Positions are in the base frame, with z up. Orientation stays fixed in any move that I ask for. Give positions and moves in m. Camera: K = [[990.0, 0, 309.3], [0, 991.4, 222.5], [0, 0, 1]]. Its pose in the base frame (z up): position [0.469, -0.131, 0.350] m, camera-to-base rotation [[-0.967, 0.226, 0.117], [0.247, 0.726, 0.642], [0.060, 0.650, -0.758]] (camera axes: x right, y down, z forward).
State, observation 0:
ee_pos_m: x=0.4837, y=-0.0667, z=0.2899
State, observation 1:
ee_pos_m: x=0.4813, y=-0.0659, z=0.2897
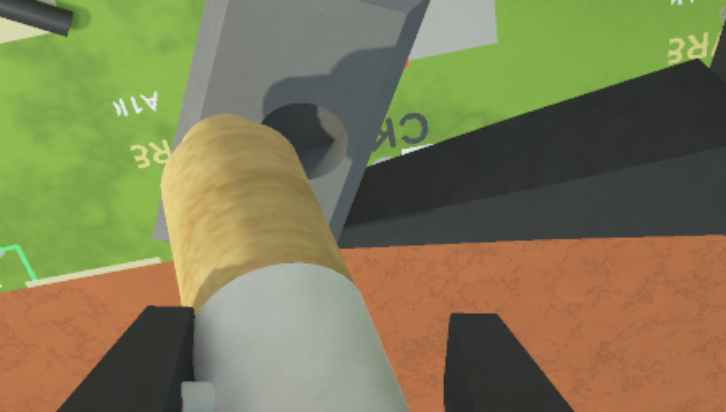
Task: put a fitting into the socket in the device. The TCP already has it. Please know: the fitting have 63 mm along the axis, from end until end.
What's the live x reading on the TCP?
0.4813 m
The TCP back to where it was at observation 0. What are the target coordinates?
x=0.4837, y=-0.0667, z=0.2899
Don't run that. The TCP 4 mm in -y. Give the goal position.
x=0.4813, y=-0.0699, z=0.2897
